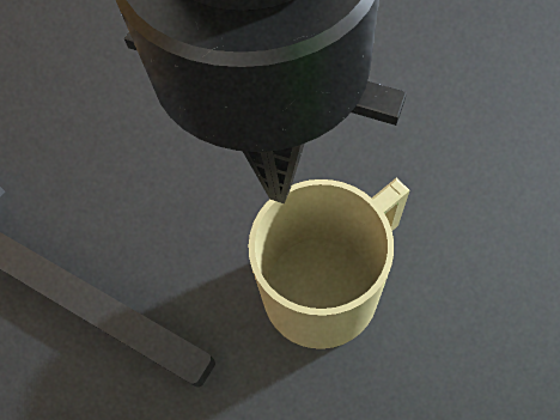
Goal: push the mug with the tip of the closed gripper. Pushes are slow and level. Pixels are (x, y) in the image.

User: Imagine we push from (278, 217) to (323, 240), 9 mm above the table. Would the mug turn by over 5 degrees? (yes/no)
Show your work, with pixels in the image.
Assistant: In the image, it goes mostly right.
The center of mass is at (327, 266). Projected to the push's height, it's at (327, 280).
The push's line passes above the center of mass.
Pushing right, above the center of mass, turns it clockwise.
Answer: yes
